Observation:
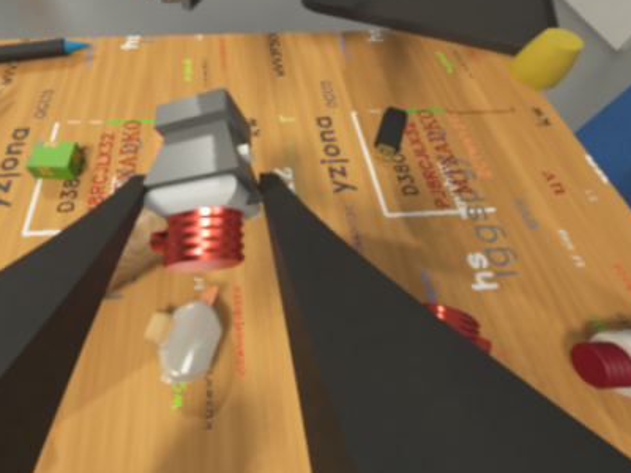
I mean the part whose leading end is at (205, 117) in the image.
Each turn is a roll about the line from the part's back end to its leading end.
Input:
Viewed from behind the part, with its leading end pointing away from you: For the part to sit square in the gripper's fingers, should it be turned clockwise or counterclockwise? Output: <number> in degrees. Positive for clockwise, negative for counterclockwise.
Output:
22
